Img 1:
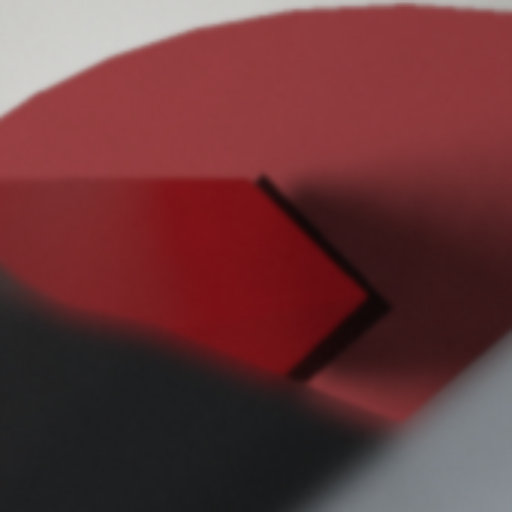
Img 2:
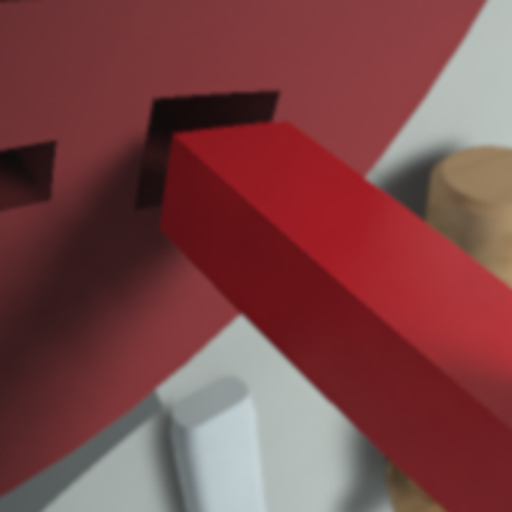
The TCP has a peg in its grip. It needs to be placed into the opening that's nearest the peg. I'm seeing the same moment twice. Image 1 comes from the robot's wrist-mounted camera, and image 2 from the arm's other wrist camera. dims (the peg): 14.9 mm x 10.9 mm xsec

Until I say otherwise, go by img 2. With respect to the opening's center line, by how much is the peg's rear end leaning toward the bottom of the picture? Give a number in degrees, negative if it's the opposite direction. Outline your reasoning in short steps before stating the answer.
Tip at (223, 172)
30 mm back along its center line: (376, 305)
If it were straight, that would be at (376, 303)
The difference has a component of 1.4 px toward the bottom of the picture
At about 11.15 px/mm, that's 1.4 / 11.15 = 0.1 mm
Its rear end leans asin(0.1 / 30) = 0° that way
=> 0

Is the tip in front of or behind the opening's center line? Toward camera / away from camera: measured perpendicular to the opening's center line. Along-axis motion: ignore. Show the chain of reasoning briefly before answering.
Img 2: tip at (223, 172), opening at (207, 147)
Img 1: tip at (262, 278), opening at (275, 286)
Let g be the gap along the axis, d the offset away from img 2's camera, and s the offset downward in img 2
s ≈ 0.9 mm
In img 2 it looks 3.4 mm out along the axis: 0.6 g + 0.8 d - 0.01 s = 3.4
In img 1 it looks -0.9 mm across the axis (down is positive): -1.0 d + 0.05 s = -0.9
Solving: g = 4.4 mm, d = 0.9 mm
=> behind

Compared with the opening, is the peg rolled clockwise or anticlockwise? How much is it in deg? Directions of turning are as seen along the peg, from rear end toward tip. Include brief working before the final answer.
Across its tip, its midline runs from (216, 216) to (233, 126)
Matched to the opening, that would run from (215, 216) to (234, 126)
So it's rolled about 2° anticlockwise
=> anticlockwise, 2 deg

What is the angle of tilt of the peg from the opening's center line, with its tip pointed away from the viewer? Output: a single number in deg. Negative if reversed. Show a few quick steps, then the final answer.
Tip at (223, 172)
30 mm back along its center line: (376, 305)
If it were straight, that would be at (376, 303)
The difference has a component of 0.6 px away from the viewer
At about 6.36 px/mm, that's 0.6 / 6.36 = 0.1 mm
Its rear end leans asin(0.1 / 30) = 0° that way
=> 0
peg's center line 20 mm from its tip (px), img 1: (150, 294)
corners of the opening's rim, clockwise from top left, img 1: (263, 172), (394, 307), (287, 400), (171, 268)
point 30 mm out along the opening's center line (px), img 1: (102, 313)
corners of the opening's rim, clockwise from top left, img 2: (152, 98), (281, 90), (255, 190), (134, 210)
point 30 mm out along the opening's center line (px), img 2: (350, 268)
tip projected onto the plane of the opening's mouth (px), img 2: (206, 157)
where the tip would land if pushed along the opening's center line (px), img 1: (284, 275)

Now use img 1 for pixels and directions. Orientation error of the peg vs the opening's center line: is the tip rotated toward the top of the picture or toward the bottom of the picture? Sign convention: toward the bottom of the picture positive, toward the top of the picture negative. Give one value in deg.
0
